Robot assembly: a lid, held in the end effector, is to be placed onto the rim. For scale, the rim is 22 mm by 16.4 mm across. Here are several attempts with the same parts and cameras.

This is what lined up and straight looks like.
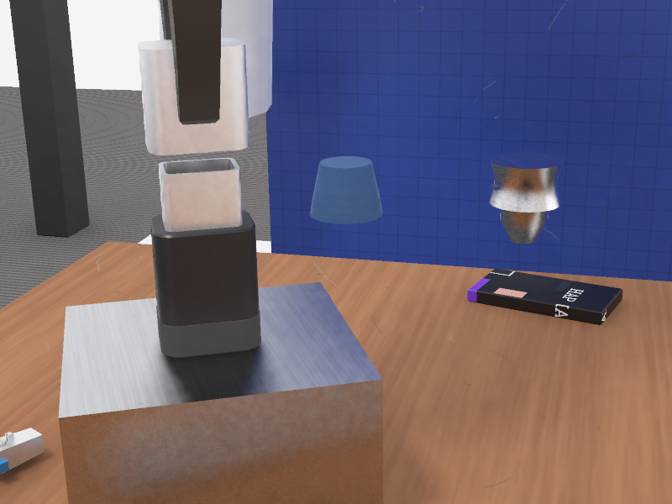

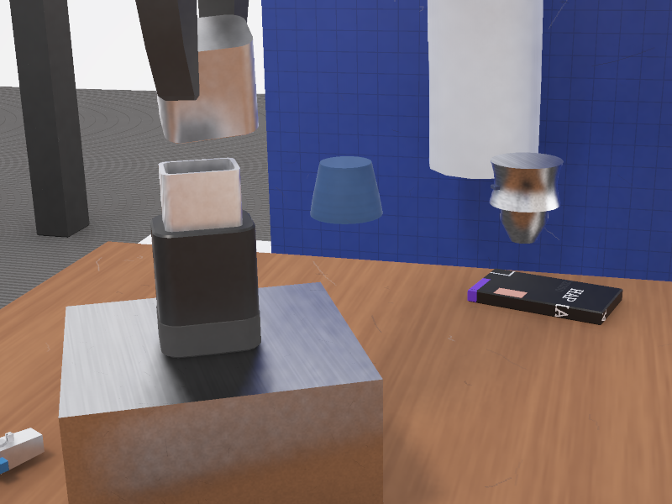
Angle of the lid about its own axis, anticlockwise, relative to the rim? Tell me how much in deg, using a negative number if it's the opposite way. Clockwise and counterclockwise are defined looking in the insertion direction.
+1

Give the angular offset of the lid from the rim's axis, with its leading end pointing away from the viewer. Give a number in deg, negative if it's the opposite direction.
+18

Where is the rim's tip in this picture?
(198, 166)

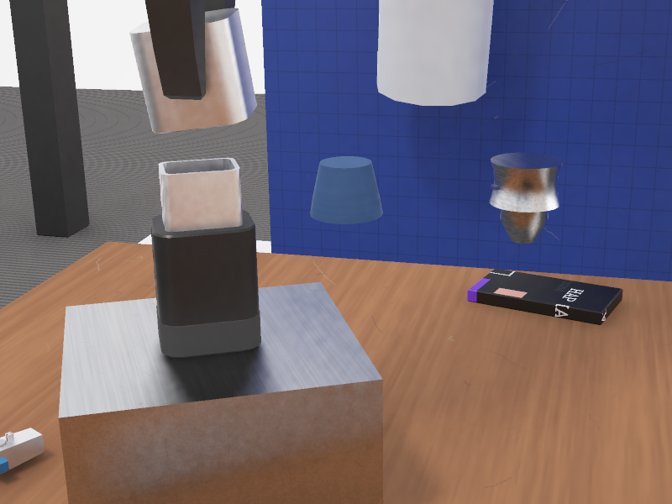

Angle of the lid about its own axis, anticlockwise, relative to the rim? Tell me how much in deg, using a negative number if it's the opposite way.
-20

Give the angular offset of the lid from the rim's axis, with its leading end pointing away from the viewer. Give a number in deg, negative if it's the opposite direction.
+3

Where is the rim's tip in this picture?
(198, 166)

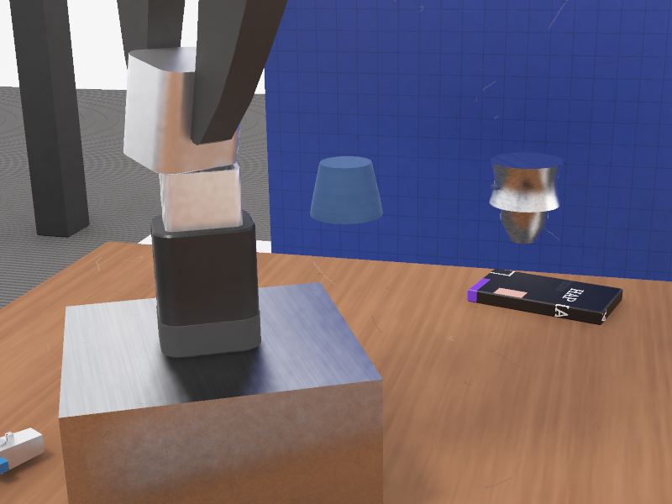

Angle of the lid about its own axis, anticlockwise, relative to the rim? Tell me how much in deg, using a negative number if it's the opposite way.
+30

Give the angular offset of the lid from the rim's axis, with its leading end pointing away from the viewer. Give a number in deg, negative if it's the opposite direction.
+7

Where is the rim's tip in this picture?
(198, 166)

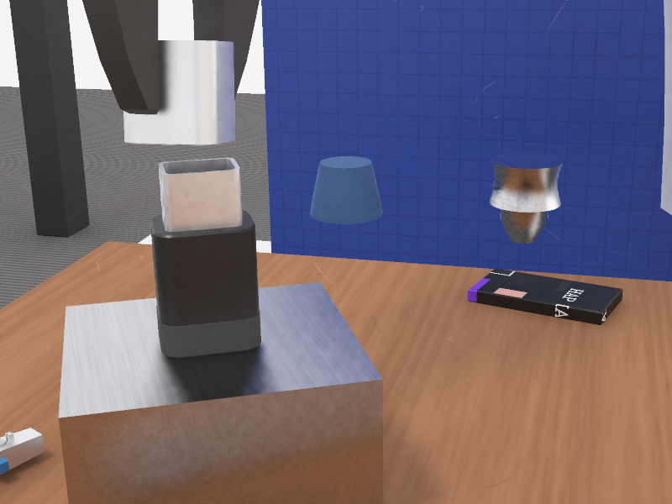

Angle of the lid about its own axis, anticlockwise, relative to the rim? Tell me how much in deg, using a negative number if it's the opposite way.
-28

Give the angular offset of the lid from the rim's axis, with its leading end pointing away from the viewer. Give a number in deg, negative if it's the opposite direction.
-7

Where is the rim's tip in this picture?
(198, 166)
